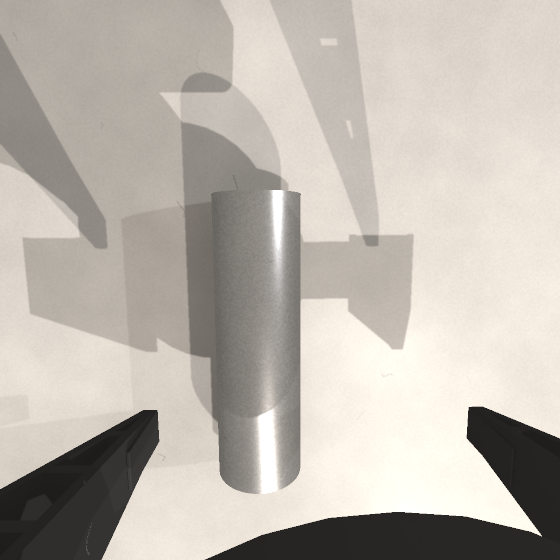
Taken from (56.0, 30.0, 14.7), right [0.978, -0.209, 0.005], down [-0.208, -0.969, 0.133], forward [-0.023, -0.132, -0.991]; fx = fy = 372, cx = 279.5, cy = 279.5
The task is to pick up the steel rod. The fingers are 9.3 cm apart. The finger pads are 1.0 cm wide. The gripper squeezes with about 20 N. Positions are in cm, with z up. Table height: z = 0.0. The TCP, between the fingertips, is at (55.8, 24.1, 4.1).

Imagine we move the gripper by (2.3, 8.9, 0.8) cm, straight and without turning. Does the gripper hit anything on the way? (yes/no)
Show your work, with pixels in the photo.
Path of the gripper's tip: (313, 424) to (337, 94)
Height above the table: 4.1 cm to 4.9 cm
Nothing is in the way.
Answer: no

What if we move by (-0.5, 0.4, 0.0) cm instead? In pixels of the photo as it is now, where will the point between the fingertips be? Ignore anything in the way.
(295, 414)

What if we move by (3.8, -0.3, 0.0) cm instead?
(438, 407)

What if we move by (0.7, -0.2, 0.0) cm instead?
(336, 424)

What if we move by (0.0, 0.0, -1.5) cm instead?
(309, 401)

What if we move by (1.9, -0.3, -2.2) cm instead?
(360, 389)

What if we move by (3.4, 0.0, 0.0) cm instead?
(424, 401)
